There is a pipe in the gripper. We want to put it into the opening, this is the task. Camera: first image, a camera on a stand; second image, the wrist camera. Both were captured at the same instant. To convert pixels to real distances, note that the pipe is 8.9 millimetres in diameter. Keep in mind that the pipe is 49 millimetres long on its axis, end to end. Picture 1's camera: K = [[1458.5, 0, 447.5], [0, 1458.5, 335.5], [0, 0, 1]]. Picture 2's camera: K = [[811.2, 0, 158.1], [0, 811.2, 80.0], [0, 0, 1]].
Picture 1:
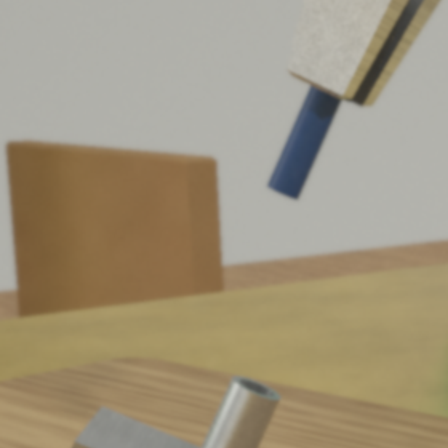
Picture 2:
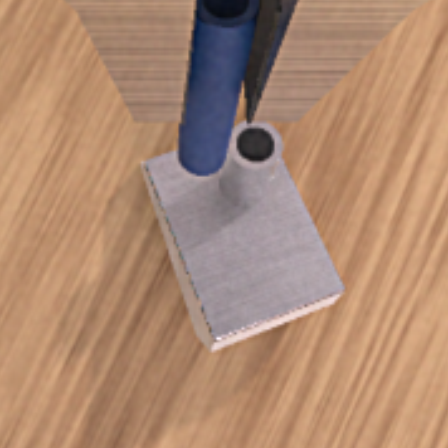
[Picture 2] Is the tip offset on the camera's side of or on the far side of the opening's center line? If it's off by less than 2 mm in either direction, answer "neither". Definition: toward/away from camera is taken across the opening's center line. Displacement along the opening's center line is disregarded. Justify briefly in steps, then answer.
Picture 2: tip at (201, 152), opening at (255, 144)
Picture 1: tip at (282, 192), opening at (256, 387)
Let g be the gap along the axis, d the offset away from picture 2's camera, and s the offset to the right in picture 2
s ≈ -10.2 mm
In picture 2 it looks -4.2 mm out along the axis: 0.41 g + 0.91 d + 0.06 s = -4.2
In picture 1 it looks 48.8 mm out along the axis: 0.97 g - 0.13 d - 0.19 s = 48.8
Solving: g = 45.1 mm, d = -24.2 mm
Answer: Camera's side
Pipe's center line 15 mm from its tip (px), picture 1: (305, 139)
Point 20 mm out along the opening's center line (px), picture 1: (288, 315)
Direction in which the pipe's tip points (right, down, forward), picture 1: [-0.42, 0.90, 0.15]
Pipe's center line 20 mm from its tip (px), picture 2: (209, 103)
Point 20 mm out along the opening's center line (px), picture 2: (266, 108)
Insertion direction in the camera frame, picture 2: [-0.01, 0.47, 0.88]
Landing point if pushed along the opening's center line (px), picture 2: (189, 229)
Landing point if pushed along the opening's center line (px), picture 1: (214, 347)
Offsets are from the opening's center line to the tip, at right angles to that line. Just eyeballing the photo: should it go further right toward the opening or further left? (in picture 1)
It should go further right.
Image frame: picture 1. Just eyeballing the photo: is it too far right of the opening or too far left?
It's too far left.
